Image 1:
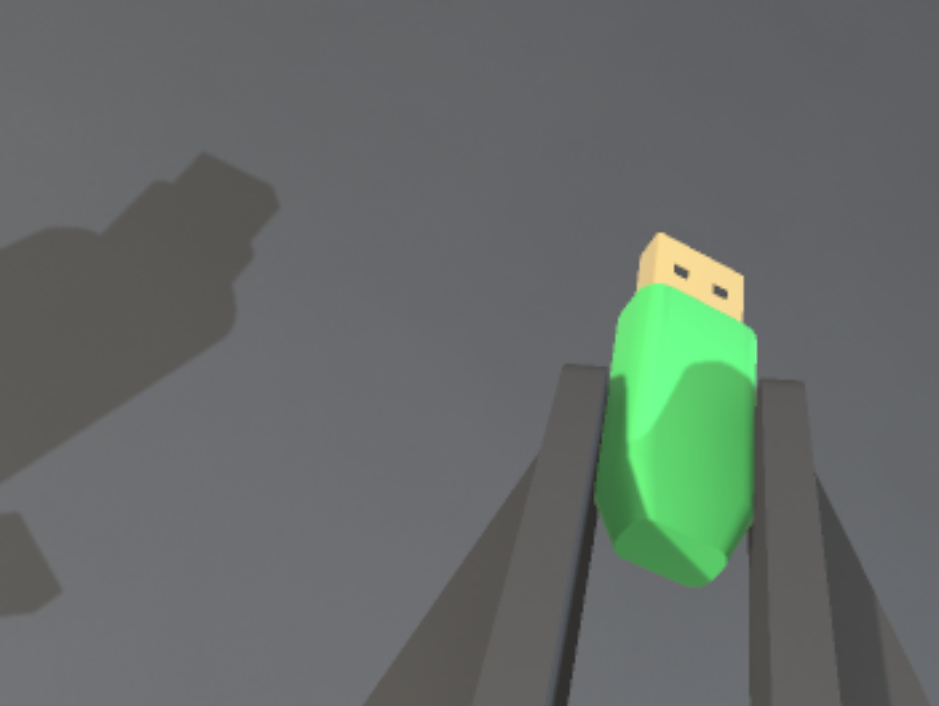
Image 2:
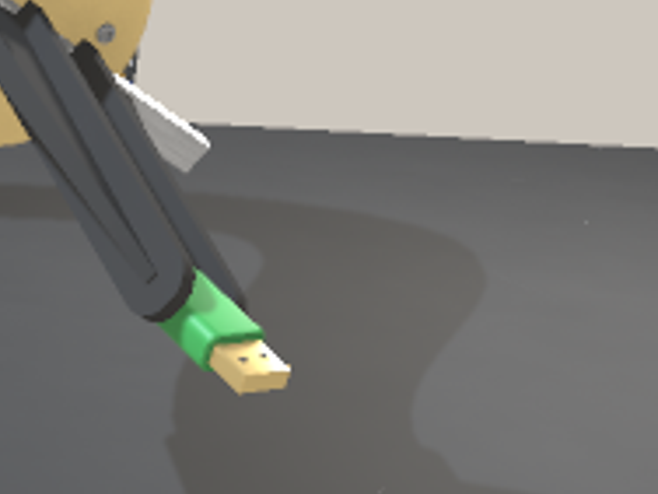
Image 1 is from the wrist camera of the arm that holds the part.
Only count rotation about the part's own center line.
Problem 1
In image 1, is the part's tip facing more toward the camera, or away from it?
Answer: Away

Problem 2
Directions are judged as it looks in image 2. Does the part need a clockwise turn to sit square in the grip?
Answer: Yes

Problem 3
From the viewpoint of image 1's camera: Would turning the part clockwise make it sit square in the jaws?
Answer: No

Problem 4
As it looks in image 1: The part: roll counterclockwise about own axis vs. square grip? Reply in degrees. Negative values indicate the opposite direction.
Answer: -28.3

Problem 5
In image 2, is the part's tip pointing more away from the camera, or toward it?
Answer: Toward
